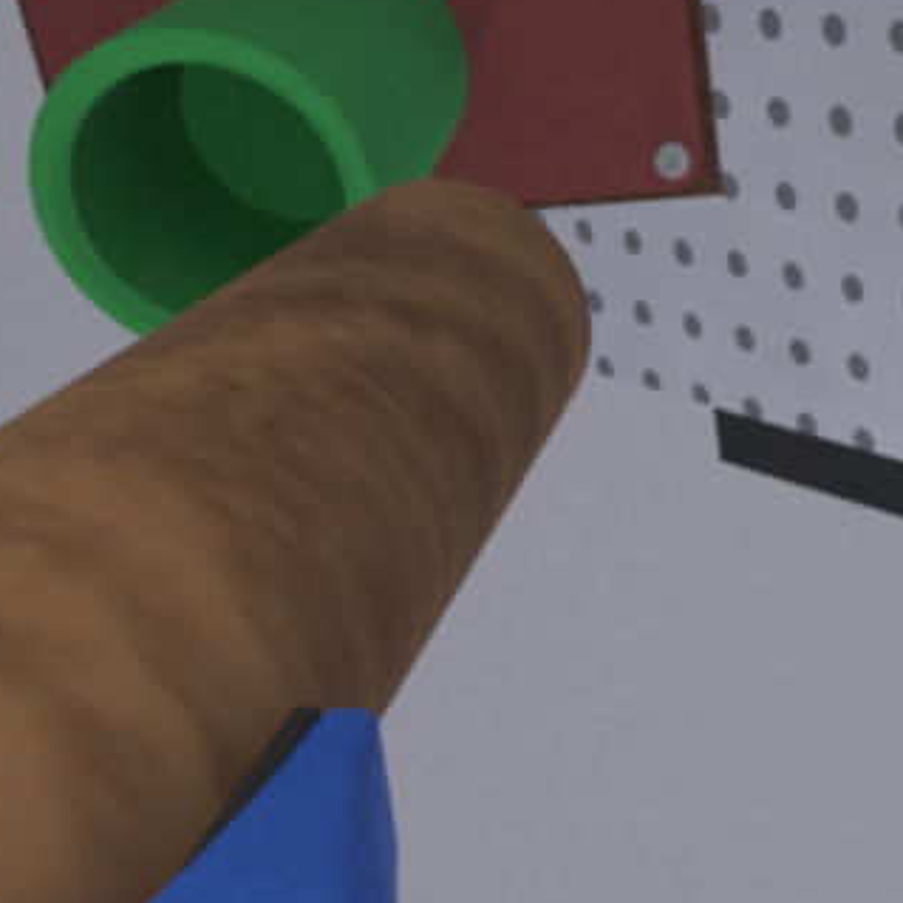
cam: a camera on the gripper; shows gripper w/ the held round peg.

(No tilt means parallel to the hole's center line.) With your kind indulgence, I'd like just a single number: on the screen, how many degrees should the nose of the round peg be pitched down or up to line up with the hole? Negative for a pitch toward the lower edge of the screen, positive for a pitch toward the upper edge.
+5°

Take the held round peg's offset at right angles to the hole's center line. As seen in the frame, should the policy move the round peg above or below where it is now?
Above

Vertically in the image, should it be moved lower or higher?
Higher

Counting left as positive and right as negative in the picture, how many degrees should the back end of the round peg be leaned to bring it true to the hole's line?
-5°

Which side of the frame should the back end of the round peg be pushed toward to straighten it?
Right

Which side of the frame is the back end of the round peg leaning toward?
Left

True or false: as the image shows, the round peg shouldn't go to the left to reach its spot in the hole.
False
